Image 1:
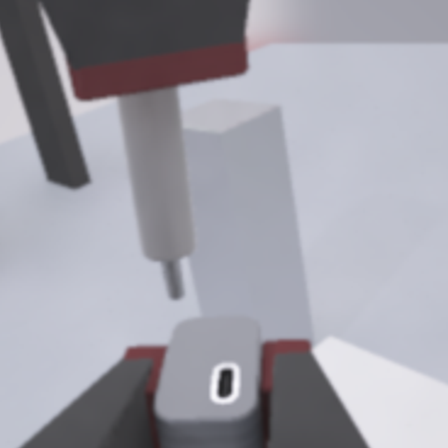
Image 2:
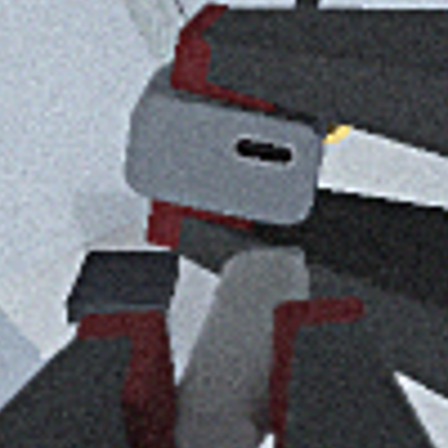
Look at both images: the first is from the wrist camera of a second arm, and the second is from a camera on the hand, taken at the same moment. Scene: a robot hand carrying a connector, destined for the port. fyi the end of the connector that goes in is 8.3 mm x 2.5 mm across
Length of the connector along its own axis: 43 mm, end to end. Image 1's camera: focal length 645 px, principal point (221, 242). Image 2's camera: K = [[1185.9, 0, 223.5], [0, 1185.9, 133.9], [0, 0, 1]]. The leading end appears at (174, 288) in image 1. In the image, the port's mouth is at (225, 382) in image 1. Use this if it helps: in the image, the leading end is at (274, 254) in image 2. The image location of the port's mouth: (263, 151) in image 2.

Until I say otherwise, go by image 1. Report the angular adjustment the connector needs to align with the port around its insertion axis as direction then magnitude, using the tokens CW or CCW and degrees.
CW 16.2

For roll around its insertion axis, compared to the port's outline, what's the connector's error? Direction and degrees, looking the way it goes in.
Counterclockwise 16.2°

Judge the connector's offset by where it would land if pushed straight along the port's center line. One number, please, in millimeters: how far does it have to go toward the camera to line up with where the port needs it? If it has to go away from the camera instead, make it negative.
-3.4 mm

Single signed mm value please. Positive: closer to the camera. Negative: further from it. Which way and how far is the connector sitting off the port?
3.4

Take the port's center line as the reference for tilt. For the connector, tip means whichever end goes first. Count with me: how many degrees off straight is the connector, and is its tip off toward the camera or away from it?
3.2 degrees, toward the camera.

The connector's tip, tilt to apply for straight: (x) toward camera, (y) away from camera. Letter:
y

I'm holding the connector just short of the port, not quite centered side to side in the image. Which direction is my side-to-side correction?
Rightward.

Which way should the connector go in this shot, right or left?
It should go right.
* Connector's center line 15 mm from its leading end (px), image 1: (160, 194)
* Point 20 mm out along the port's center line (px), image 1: (212, 282)
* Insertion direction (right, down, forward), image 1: [0.10, 0.89, 0.45]
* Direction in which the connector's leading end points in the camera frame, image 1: [0.09, 0.91, 0.40]
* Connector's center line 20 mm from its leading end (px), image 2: (251, 327)
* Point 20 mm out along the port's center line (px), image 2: (250, 207)
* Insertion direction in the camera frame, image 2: [0.12, -0.36, 0.92]
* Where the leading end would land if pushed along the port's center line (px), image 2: (286, 188)
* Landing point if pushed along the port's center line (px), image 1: (191, 401)
